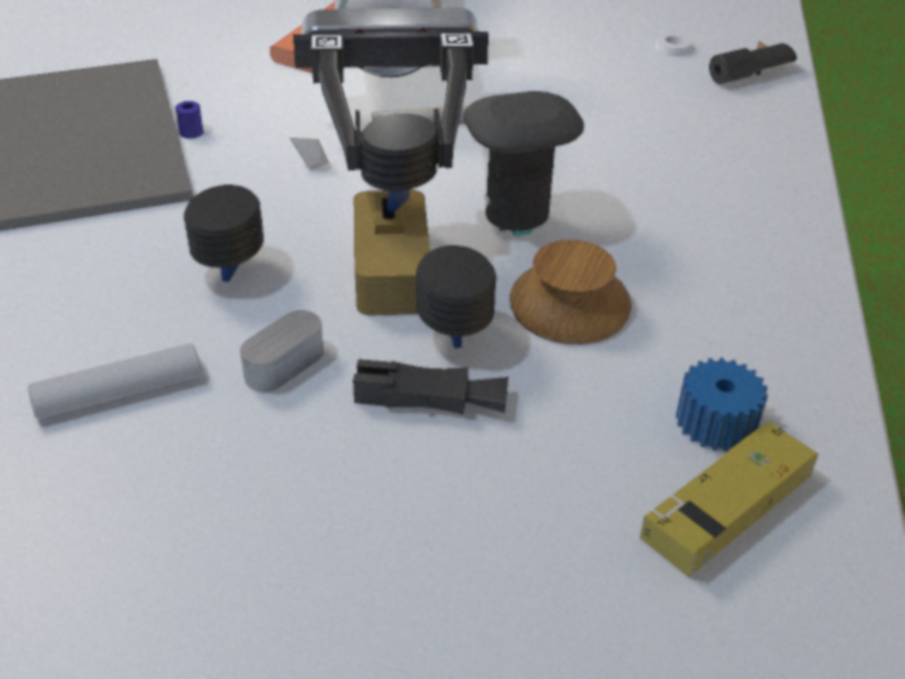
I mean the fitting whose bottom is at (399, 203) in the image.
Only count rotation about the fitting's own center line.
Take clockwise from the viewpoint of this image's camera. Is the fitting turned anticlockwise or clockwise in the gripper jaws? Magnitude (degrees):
30° clockwise
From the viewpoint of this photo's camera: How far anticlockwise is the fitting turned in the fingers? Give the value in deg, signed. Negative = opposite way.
-30
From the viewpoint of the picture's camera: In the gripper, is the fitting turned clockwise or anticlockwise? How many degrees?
30° clockwise
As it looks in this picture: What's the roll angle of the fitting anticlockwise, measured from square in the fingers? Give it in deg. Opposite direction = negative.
-30
